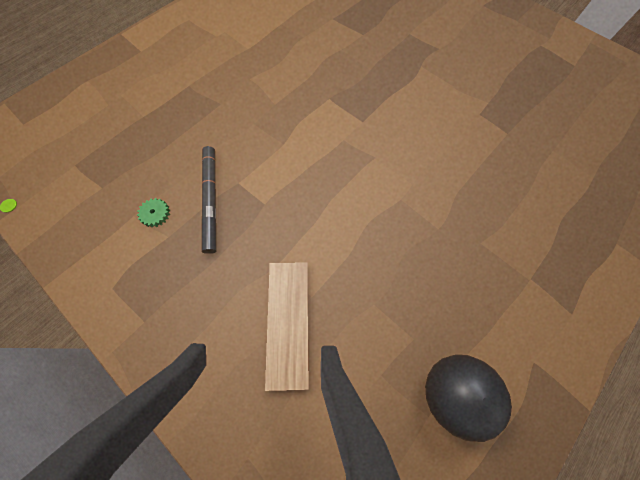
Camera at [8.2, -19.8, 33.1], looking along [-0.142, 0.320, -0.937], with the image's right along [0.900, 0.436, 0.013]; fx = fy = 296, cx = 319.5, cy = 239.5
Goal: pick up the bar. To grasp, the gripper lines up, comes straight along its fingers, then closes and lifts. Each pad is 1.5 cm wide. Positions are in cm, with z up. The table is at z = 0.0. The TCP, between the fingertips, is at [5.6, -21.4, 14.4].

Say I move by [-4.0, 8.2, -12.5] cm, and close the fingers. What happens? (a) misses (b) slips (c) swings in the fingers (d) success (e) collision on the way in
a

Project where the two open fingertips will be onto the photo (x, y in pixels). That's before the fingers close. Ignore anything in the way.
[256, 263] and [318, 264]

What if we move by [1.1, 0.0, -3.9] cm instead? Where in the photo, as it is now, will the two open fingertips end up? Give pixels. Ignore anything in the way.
[239, 362] and [334, 364]
